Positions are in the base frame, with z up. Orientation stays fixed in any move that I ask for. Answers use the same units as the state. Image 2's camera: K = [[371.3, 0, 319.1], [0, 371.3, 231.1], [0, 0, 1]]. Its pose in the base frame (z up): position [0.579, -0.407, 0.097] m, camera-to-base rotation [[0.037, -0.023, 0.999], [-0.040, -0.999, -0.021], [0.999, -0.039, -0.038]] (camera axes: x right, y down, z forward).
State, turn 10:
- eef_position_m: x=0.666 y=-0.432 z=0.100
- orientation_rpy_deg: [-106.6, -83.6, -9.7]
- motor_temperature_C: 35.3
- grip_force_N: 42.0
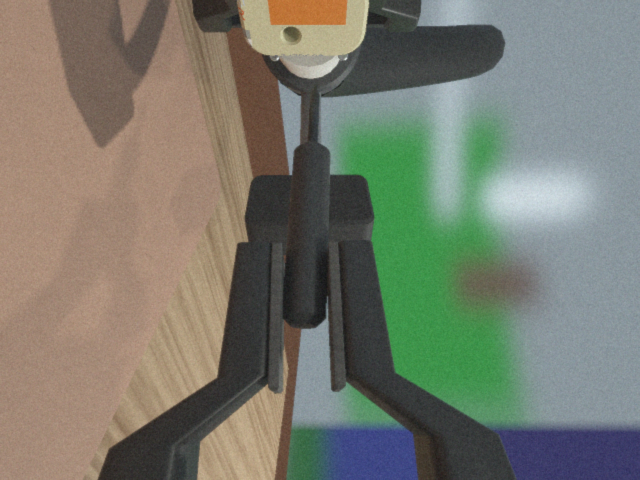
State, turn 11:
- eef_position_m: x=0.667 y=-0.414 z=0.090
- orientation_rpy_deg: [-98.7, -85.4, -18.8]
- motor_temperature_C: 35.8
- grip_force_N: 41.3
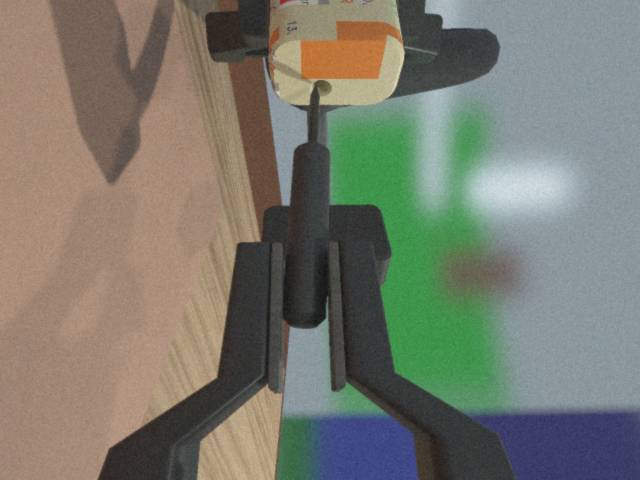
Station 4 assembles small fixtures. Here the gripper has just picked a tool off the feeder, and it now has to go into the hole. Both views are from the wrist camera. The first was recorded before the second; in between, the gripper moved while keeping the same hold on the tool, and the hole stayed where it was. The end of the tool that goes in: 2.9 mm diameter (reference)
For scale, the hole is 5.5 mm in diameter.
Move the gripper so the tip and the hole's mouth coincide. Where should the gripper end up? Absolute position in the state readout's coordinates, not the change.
x=0.668 y=-0.415 z=0.092
